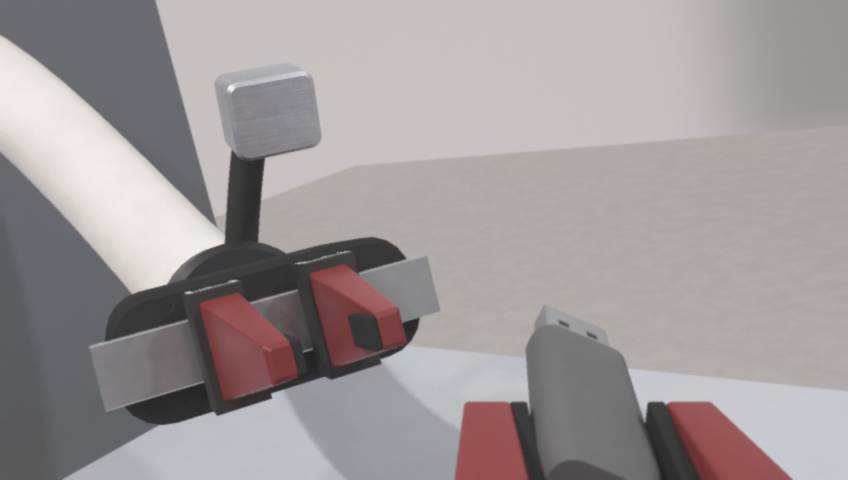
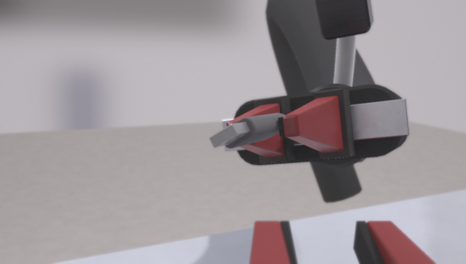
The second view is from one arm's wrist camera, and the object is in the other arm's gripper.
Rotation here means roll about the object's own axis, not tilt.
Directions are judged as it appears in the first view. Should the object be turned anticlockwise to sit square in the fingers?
Yes
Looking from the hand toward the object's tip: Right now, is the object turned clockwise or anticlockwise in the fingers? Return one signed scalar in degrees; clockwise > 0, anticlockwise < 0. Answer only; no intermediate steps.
23
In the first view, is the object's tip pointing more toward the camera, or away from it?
Away
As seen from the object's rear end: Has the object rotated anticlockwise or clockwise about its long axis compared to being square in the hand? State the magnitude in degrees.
Clockwise, 23°
